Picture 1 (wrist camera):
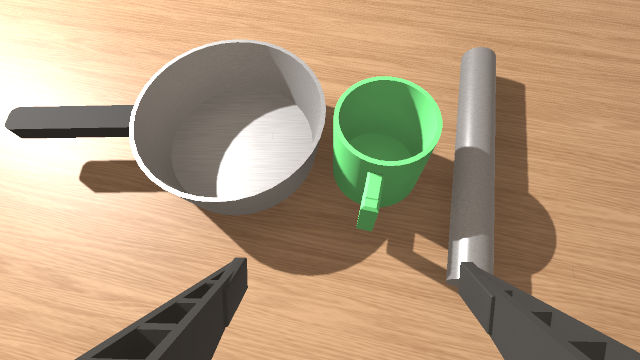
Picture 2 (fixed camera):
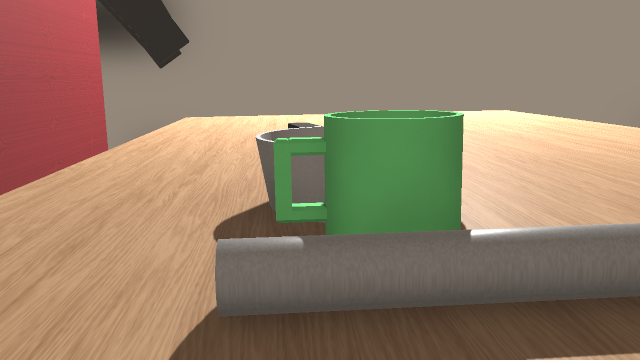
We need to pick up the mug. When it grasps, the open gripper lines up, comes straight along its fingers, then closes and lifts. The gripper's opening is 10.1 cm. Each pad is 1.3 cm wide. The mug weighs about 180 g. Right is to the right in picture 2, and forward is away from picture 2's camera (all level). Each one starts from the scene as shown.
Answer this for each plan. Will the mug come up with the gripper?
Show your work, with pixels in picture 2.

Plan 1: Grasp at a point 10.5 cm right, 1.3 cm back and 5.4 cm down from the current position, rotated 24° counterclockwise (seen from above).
Open fingertips: [311, 150] and [451, 169]
Their height above the table: 5.4 cm
Way in: clear.
The fingers overlap it by 2.8 cm from their tips.
Width at the pads: 6.7 cm
Once gripped, the pads press on it about 10° from head-on.
Weight: about 180 g
Center of mass: [381, 193]
The pads can hold that.
Answer: Yes

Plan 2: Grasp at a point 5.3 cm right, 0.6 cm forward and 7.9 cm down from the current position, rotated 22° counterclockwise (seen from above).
Open fingertips: [235, 186] and [334, 215]
Their height above the table: 2.9 cm
Way in: clear.
The fingers overlap it by 2.2 cm from their tips.
Width at the pads: 1.4 cm
Once gripped, the pads press on it head-on.
Weight: about 180 g
Center of mass: [381, 193]
The pads can hold that.
Answer: Yes

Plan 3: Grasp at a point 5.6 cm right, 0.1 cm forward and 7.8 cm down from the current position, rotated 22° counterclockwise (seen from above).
Open fingertips: [239, 186] and [340, 215]
Their height above the table: 3.0 cm
Way in: clear.
The fingers overlap it by 2.1 cm from their tips.
Width at the pads: 1.4 cm
Once gripped, the pads press on it head-on.
Weight: about 180 g
Center of mass: [381, 193]
The pads can hold that.
Answer: Yes

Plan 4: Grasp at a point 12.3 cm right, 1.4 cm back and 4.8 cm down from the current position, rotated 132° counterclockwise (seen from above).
Open fingertips: [363, 158] and [442, 136]
Their height above the table: 6.0 cm
Way in: clear.
The fingers overlap it by 2.4 cm from their tips.
Width at the pads: 7.1 cm
Once gripped, the pads press on it about 5° from head-on.
Weight: about 180 g
Center of mass: [381, 193]
The pads can hold that.
Answer: Yes

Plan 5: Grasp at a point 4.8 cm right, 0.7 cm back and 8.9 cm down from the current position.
Open fingertips: [253, 203] and [287, 248]
Their height above the table: 1.9 cm
Way in: clear.
The fingers overlap it by 0.1 cm from their tips.
They meet a corner or a slope.
That's too steep for friction to hold.
Answer: No
